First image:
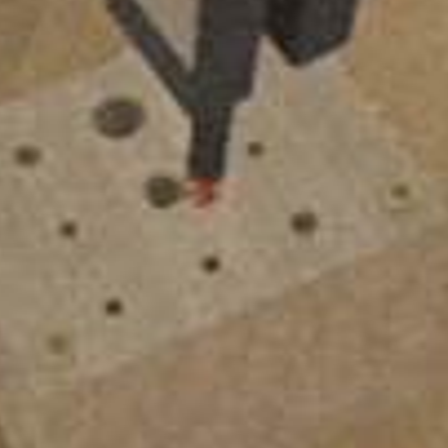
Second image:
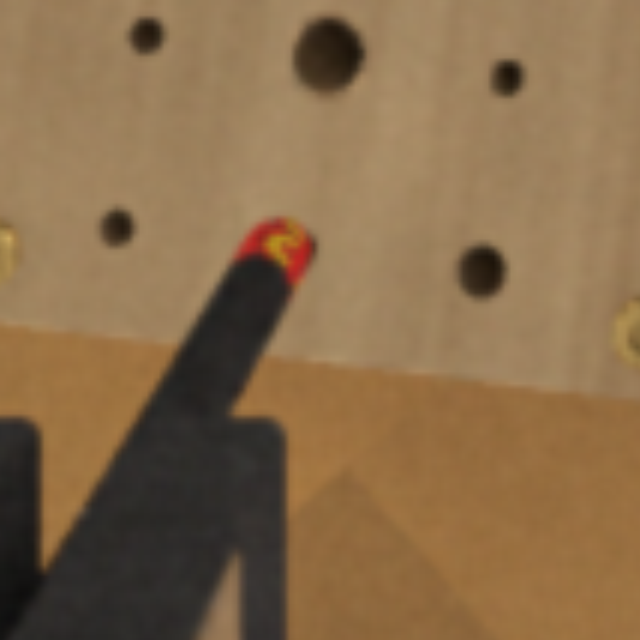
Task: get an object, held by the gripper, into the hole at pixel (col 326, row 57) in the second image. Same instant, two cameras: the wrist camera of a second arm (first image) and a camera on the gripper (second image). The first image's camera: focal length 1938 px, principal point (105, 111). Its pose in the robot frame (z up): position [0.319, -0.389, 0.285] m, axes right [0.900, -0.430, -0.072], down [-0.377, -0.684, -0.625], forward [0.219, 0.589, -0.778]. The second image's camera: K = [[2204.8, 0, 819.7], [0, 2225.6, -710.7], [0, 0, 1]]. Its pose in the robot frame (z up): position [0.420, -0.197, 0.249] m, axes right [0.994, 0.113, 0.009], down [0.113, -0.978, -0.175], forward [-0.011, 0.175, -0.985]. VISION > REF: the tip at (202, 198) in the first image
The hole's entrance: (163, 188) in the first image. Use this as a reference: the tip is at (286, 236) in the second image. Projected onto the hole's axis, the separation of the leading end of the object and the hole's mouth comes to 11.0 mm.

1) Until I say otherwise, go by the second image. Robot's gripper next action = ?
Tilt the object's tail end 10.1° up in the image, pivoting on its tip. Move the object 11.6 mm up in the image. Then slide it straight in.
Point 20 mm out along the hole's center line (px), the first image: (156, 103)
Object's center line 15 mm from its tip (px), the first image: (208, 146)
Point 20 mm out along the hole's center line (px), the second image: (270, 101)
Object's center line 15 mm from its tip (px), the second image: (235, 326)
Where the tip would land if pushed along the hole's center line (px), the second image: (316, 204)
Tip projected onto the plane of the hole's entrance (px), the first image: (204, 243)
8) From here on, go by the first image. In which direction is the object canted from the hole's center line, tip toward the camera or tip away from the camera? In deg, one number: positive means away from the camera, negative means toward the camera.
+9.0
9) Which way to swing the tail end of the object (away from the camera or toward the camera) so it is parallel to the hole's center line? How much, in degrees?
9.0° away
